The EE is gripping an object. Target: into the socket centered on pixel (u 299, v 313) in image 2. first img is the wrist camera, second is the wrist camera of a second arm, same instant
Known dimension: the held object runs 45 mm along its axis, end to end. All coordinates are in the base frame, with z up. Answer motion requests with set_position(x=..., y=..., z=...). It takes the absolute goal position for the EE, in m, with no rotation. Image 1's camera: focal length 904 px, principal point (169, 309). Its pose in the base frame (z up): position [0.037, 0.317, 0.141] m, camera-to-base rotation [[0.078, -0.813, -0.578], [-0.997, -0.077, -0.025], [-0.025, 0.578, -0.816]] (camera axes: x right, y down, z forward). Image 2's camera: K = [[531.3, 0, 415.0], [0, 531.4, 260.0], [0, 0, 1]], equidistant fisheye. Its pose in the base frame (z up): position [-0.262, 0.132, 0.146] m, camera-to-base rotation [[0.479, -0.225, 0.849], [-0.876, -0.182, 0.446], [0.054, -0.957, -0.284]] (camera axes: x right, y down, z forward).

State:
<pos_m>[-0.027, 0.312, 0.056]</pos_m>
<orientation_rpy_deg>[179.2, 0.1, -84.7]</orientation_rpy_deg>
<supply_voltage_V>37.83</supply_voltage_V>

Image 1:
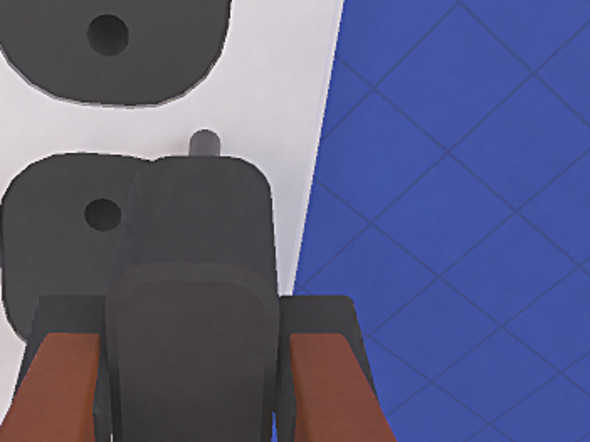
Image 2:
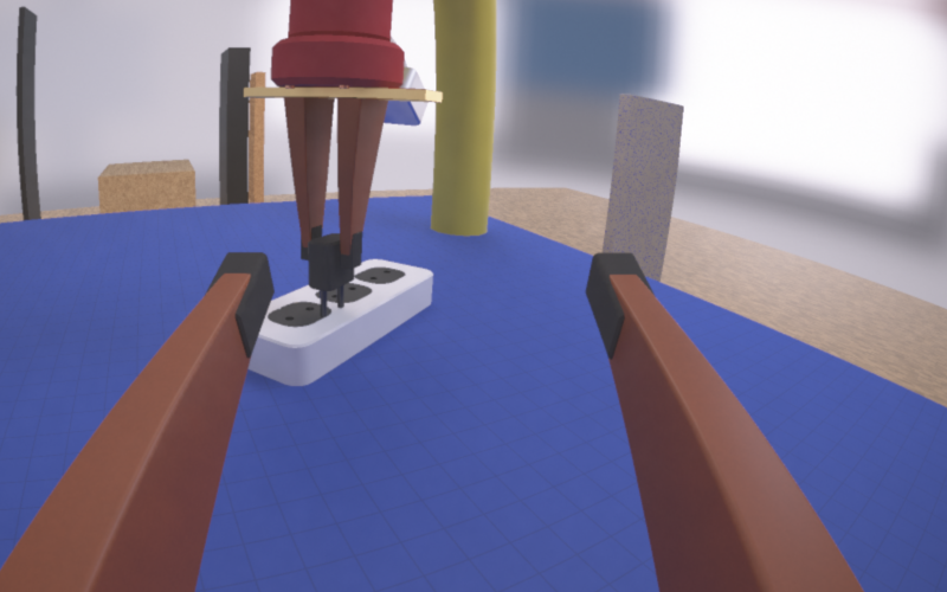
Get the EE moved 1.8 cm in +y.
set_position(x=-0.027, y=0.330, z=0.056)
